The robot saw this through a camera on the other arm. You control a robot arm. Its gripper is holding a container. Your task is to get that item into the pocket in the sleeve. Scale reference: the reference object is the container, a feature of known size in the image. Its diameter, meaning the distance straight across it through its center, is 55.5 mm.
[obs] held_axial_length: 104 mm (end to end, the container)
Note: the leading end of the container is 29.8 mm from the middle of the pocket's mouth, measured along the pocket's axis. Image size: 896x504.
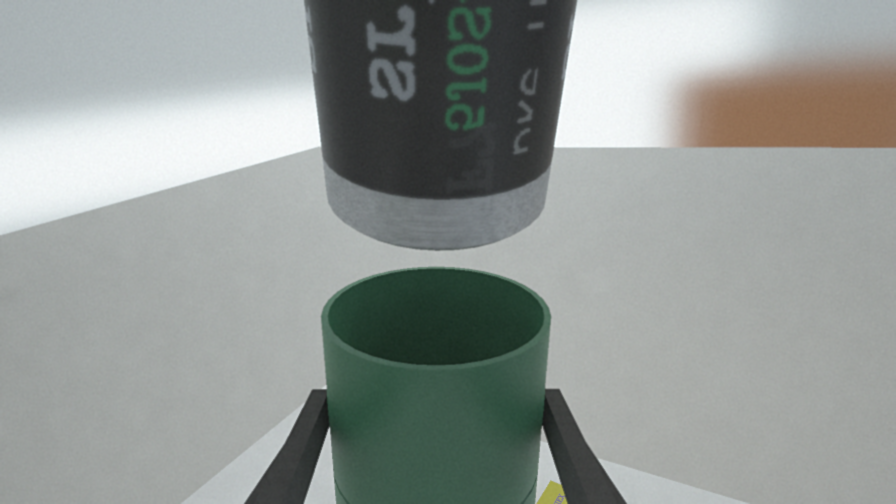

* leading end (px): [436, 194]
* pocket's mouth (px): [436, 307]
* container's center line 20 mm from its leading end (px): [438, 119]
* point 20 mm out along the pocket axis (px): [436, 236]
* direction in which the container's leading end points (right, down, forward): [-0.03, 0.82, 0.57]
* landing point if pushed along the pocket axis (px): [436, 299]
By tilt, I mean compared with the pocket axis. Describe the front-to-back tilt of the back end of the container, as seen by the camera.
Leaning toward the camera
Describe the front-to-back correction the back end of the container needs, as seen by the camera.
Leaning away from the camera
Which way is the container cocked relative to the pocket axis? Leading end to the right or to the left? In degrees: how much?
1 deg left
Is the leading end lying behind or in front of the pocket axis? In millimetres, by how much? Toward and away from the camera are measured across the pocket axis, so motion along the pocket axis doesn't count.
5 mm behind
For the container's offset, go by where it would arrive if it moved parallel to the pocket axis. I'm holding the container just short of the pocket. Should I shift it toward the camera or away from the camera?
I should shift it toward the camera.
